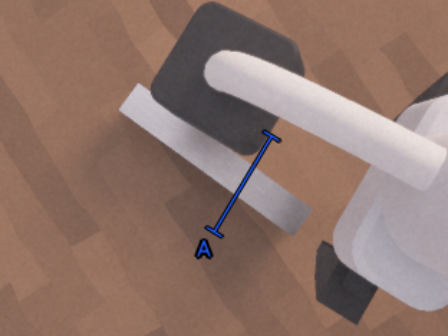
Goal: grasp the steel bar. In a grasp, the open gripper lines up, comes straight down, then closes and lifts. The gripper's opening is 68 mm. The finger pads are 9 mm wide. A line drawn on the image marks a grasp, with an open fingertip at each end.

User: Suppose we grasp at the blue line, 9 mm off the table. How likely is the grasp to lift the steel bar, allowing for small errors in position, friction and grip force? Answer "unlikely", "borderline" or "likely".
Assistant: likely
